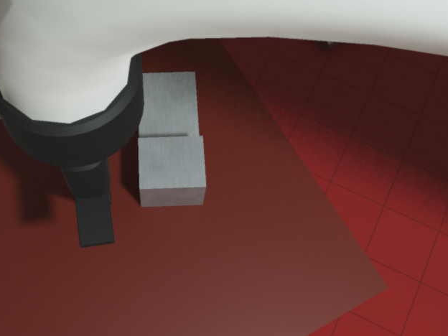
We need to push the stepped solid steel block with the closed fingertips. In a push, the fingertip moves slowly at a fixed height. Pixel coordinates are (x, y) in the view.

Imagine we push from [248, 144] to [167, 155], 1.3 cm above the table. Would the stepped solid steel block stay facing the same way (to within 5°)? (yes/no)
yes
